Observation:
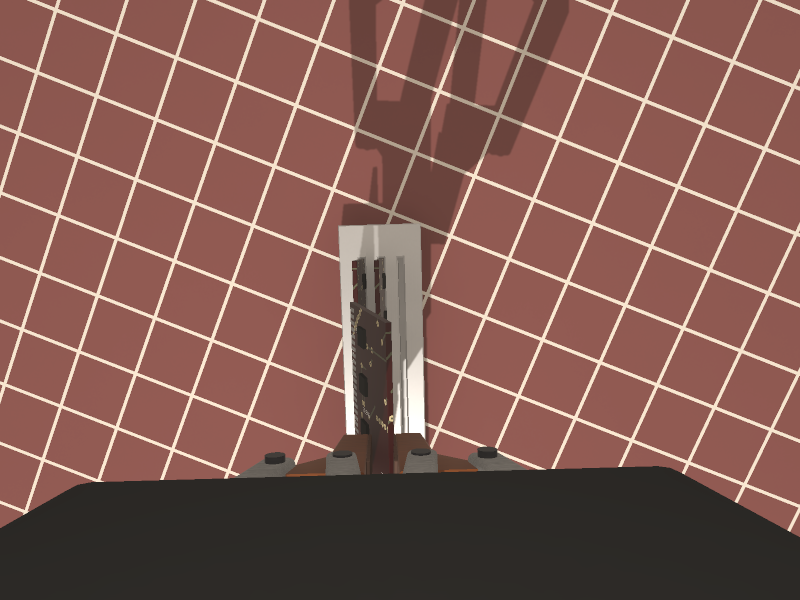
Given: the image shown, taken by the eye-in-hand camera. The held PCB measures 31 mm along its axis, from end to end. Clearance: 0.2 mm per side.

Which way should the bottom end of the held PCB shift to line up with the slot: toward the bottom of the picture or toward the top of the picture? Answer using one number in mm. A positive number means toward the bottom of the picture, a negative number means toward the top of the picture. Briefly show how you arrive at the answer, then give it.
Leading end at (356, 424), slot at (403, 361)
Gap along the axis ≈ 38.2 mm
Pushed straight in, it lands at (367, 392)
Its miss has a component of 31.1 px toward the bottom of the picture
Scale that way ≈ 2.55 px/mm
Offset = 31.1 / 2.55 = 12.2 mm
Answer: -12.2
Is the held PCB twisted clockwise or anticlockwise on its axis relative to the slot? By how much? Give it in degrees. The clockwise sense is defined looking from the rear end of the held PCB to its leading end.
0°
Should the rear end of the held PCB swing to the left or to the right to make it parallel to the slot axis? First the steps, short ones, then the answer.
Leading end at (356, 424)
30 mm back along its center line: (390, 467)
If it were straight, that would be at (344, 463)
The difference has a component of 44.7 px to the right
At about 3.82 px/mm, that's 44.7 / 3.82 = 11.7 mm
Its rear end leans asin(11.7 / 30) = 23° that way, so its leading end points to the left
Answer: Left
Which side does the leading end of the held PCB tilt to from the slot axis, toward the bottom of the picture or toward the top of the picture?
Up
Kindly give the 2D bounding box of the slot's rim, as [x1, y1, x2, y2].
[397, 260, 408, 457]
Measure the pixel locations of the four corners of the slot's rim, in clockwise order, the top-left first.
(397, 261), (403, 260), (408, 457), (403, 457)
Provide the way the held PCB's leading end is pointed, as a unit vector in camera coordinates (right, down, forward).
[-0.37, -0.16, 0.92]
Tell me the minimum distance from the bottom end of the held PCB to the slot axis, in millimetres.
18.4
